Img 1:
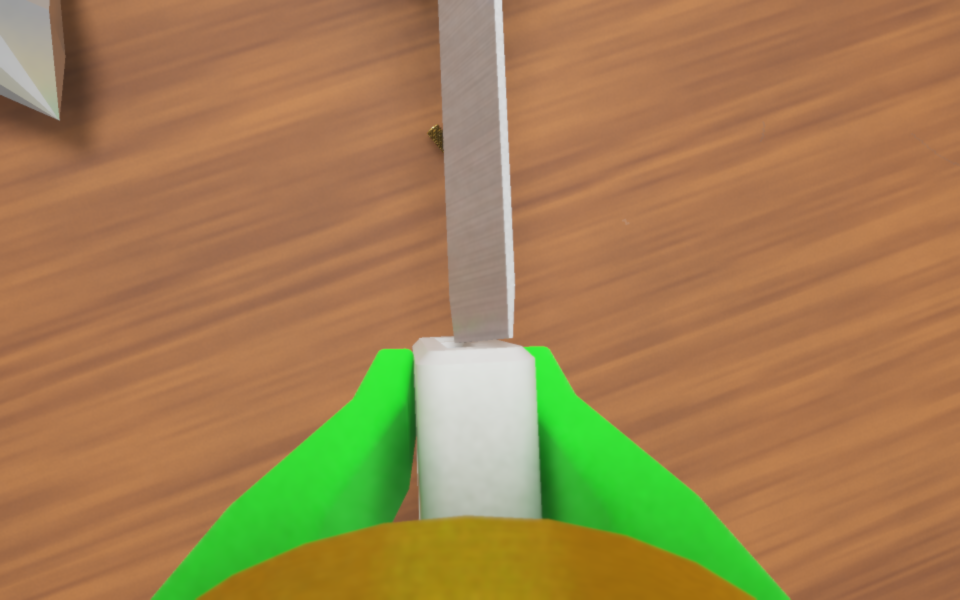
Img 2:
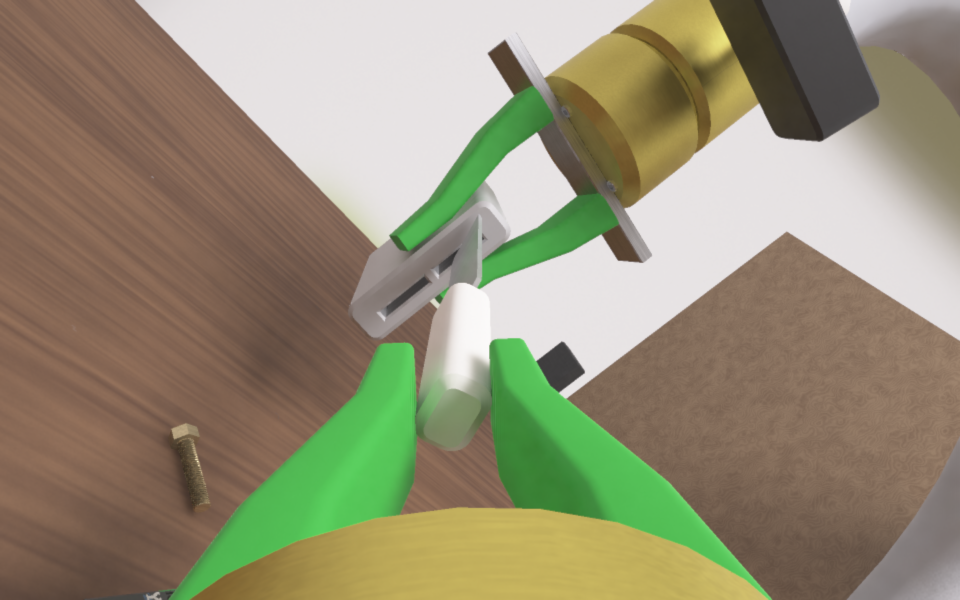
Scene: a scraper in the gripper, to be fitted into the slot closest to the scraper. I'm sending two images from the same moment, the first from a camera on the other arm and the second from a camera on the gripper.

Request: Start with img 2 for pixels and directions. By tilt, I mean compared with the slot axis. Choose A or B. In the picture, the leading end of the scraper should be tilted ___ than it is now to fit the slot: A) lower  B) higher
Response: A
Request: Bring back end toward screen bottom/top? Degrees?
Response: Toward screen top, 2°
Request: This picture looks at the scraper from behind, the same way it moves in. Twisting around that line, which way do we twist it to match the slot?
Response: Clockwise.
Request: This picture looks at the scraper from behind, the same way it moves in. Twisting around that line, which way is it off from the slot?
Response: Counterclockwise.
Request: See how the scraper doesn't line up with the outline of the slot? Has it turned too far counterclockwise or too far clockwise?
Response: counterclockwise
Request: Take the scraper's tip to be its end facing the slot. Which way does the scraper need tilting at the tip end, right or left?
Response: Left
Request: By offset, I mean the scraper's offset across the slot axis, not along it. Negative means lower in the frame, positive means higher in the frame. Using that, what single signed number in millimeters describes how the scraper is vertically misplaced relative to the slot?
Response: +7 mm
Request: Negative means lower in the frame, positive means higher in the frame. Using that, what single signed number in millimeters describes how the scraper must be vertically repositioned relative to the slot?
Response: -7 mm
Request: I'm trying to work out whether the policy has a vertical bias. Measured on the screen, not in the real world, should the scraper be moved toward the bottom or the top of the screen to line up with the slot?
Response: Bottom
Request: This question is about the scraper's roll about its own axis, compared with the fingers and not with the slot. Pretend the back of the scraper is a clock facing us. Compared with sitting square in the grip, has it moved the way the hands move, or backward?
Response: It has moved the way the hands move, 30°.
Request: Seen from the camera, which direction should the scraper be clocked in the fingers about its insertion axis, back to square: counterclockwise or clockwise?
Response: counterclockwise
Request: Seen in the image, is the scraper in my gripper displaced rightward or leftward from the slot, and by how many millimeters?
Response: Rightward, 3 mm
